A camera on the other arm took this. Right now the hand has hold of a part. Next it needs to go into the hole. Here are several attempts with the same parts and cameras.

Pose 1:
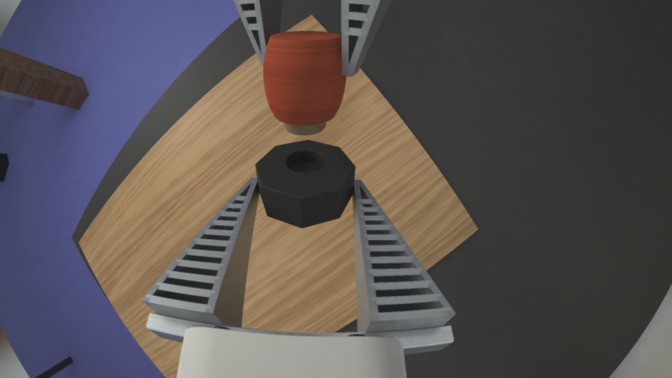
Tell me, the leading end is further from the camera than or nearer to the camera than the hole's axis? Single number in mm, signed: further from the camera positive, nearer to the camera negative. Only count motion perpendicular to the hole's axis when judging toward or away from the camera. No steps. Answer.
0.0
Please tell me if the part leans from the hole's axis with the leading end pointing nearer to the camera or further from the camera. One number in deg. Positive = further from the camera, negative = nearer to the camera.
0

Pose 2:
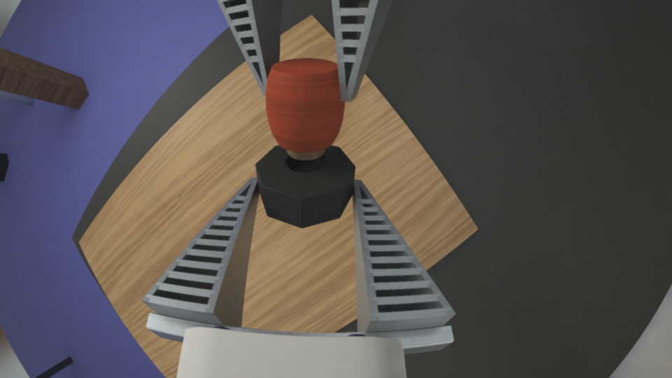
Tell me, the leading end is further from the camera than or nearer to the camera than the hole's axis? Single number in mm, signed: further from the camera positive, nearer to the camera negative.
+0.1
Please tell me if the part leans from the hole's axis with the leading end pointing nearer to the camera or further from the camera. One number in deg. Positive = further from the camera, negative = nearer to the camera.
0

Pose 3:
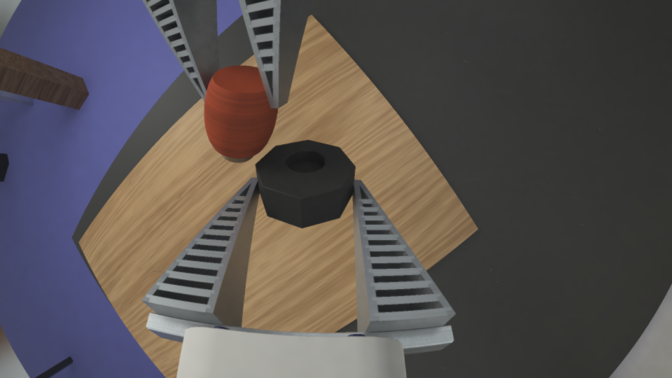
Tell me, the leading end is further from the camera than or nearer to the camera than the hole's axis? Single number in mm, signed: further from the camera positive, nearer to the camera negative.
+10.8
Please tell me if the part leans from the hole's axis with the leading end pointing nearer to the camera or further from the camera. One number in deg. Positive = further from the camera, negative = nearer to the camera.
+10

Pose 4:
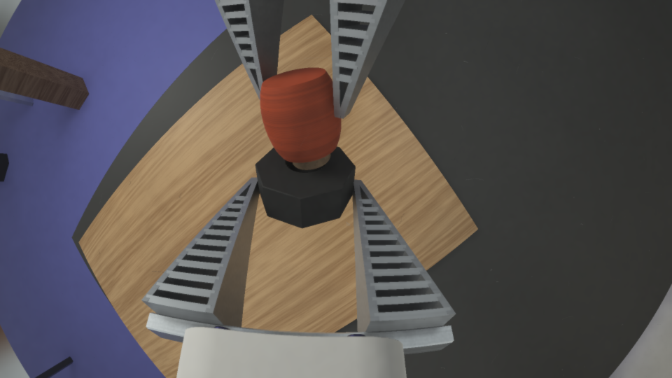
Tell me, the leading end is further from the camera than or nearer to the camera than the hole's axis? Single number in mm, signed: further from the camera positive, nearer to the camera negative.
-1.5
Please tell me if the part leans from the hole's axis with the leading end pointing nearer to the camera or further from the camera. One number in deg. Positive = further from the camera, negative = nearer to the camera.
-2
